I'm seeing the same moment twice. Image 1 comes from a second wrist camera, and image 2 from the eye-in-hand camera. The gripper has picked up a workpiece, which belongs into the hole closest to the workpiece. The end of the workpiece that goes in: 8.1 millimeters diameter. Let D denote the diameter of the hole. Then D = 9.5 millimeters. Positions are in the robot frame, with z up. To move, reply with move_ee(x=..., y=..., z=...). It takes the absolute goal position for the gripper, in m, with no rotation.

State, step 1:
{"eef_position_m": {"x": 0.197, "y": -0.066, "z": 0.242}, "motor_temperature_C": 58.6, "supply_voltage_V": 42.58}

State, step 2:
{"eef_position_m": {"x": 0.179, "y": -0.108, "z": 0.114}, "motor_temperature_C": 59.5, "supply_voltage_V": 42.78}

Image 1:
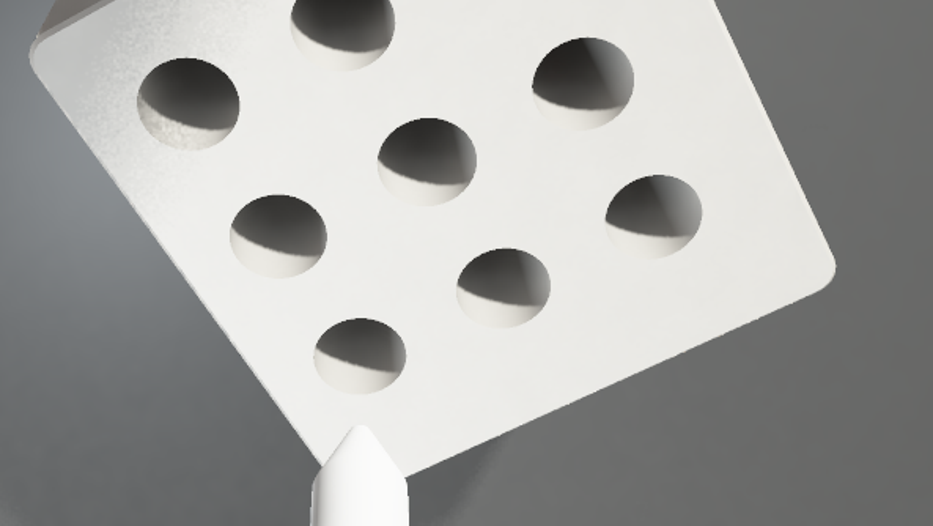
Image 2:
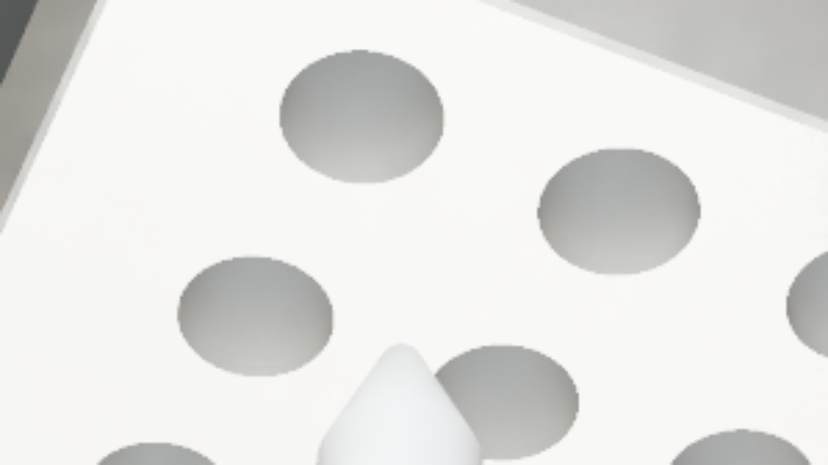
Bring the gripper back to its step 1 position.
move_ee(x=0.197, y=-0.066, z=0.242)

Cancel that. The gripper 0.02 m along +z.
move_ee(x=0.179, y=-0.108, z=0.134)

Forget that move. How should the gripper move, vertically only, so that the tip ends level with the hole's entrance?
move_ee(x=0.179, y=-0.108, z=0.098)
